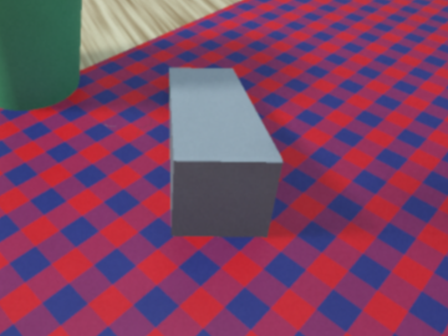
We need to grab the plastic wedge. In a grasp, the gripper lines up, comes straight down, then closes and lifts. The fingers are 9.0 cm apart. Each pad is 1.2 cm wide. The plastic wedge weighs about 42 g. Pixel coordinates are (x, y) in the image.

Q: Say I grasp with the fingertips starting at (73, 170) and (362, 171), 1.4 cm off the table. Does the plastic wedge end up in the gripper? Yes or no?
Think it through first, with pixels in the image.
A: Way in: clear.
The fingers overlap it by 1.5 cm from their tips.
Width at the pads: 2.9 cm
Once gripped, the pads press on it head-on.
Weight: about 42 g
Center of mass: (212, 138), 2.0 cm horizontally from the middle of where it's gripped
The pads can hold that.
Answer: Yes
